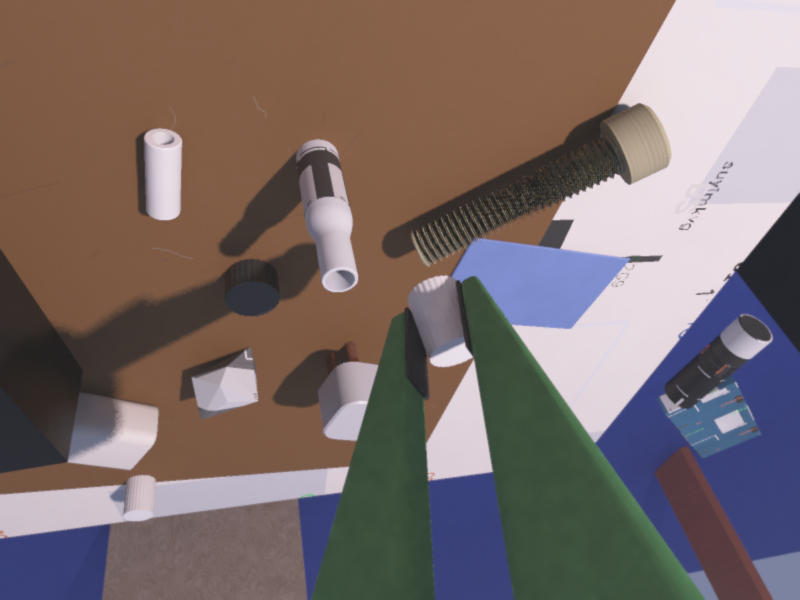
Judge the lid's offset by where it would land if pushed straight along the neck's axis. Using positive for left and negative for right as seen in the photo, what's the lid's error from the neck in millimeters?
-25.1 mm

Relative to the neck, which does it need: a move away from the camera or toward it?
toward

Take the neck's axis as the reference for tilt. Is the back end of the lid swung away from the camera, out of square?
Yes

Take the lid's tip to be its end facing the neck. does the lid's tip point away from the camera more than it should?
no

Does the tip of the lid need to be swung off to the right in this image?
Yes.

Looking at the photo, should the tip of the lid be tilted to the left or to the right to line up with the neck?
To the right.
